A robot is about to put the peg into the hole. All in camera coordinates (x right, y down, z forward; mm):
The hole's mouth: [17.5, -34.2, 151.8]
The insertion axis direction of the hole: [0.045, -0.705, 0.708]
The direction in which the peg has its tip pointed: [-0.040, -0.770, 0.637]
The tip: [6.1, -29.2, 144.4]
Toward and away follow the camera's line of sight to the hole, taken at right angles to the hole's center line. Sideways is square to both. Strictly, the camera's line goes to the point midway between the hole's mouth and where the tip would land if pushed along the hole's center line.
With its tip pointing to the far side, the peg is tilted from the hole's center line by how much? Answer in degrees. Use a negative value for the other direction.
-5.9
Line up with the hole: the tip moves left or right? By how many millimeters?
Right, 10.9 mm
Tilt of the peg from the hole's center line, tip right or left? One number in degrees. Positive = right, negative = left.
-4.4
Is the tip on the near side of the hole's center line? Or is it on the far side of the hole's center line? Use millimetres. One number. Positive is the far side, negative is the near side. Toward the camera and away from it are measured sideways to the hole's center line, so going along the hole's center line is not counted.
-2.5
